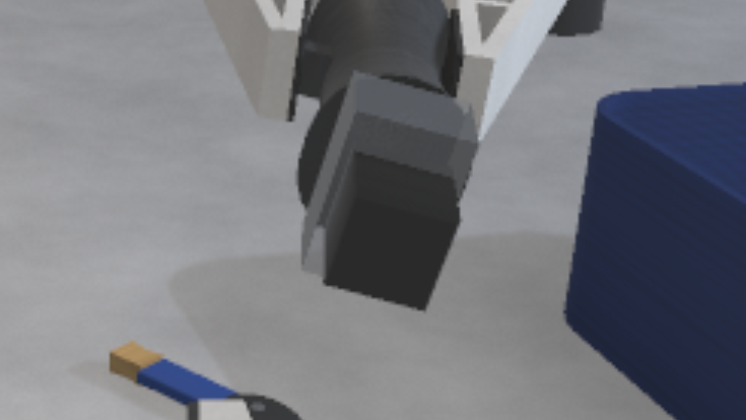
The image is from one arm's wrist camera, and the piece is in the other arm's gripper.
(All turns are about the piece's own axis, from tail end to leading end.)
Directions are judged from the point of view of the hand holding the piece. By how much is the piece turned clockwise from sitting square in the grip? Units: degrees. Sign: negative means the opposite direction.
-8.6
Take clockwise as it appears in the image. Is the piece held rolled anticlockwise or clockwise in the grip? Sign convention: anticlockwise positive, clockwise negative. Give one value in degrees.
-8.6
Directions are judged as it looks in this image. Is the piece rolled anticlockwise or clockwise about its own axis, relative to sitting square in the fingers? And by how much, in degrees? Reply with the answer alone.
8.6° clockwise
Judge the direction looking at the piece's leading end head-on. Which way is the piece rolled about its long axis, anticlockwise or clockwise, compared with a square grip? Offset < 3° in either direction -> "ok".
clockwise
